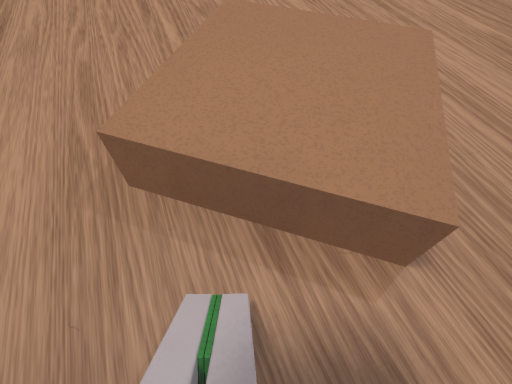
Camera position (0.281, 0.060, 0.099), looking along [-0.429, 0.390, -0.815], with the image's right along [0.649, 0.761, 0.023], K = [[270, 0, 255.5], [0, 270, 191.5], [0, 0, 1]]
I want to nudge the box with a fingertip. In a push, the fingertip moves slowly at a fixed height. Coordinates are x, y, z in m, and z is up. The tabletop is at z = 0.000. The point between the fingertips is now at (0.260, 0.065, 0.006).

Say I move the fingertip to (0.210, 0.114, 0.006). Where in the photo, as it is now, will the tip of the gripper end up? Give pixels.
(240, 151)

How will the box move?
It slides, and turns clockwise by about 10° (seen from above).
